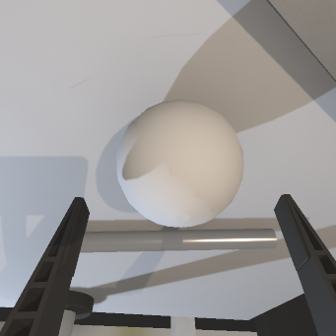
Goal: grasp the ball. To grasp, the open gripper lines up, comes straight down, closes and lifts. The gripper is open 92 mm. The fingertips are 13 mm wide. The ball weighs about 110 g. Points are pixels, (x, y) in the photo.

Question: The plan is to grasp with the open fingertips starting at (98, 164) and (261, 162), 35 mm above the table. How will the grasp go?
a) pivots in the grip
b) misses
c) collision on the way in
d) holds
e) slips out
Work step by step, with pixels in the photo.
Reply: Way in: clear.
The fingers overlap it by 34 mm from their tips.
Width at the pads: 69 mm
Once gripped, the pads press on it head-on.
Weight: about 110 g
Center of mass: (179, 163), 1 mm horizontally from the middle of where it's gripped
The pads can hold that.
Answer: d
